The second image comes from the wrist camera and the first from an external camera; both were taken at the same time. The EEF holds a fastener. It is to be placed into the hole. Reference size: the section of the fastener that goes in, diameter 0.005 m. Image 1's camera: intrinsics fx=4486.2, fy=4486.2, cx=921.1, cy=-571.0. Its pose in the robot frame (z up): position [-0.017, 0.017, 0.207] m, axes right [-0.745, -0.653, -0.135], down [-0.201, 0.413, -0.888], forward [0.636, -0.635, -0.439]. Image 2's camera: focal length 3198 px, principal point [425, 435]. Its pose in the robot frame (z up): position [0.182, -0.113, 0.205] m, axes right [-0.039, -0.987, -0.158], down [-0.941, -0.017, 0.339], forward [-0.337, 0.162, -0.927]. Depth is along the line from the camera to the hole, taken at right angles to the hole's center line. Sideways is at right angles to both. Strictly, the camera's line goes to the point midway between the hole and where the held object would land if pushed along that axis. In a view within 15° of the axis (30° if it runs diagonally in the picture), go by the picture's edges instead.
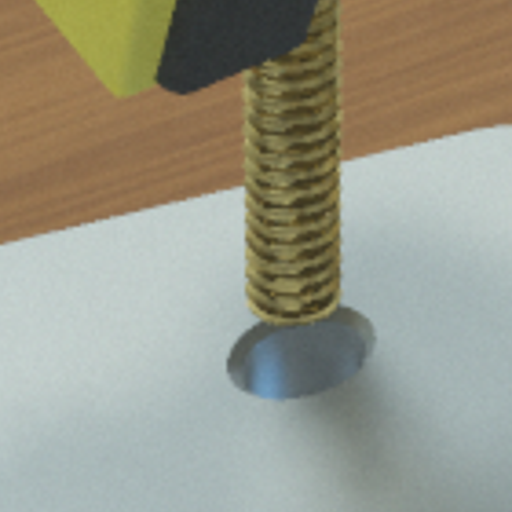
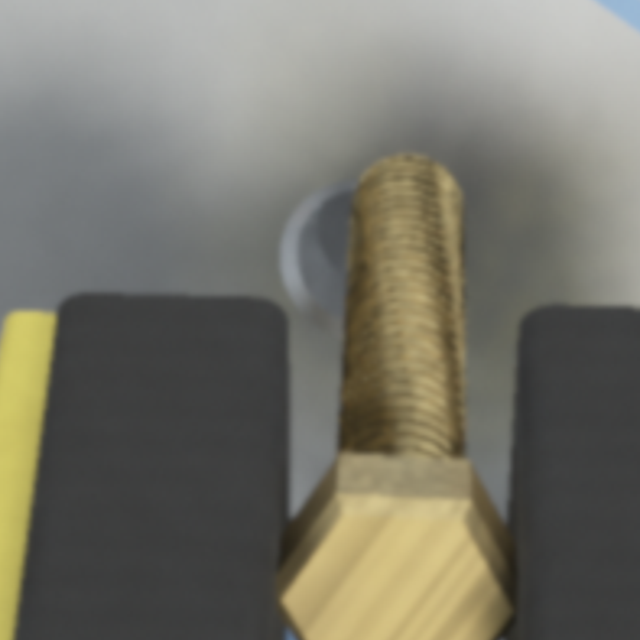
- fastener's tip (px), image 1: [293, 300]
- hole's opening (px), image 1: [301, 351]
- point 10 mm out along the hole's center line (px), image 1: [261, 189]
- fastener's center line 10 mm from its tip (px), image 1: [292, 135]
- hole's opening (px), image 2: [364, 261]
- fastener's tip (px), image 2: [407, 203]
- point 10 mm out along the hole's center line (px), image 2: [322, 331]
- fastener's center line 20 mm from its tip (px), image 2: [402, 403]
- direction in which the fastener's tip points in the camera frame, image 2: [0.00, -0.45, 0.89]
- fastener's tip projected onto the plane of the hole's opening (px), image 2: [409, 200]
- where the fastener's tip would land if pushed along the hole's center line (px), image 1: [295, 309]
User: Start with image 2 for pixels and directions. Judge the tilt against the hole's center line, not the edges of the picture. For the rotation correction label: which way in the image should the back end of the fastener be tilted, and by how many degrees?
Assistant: Left, 11°
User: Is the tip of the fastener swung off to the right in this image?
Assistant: No.
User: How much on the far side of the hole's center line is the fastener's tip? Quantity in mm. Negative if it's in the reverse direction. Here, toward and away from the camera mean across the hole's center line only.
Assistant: -3.6
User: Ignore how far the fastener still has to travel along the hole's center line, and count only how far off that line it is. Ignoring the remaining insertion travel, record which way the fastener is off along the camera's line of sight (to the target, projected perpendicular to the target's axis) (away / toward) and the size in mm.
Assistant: Toward, 3.6 mm
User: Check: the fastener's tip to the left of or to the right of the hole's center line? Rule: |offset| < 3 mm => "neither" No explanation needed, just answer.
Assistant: neither
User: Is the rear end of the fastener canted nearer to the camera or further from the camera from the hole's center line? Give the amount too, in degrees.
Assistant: further, 1°
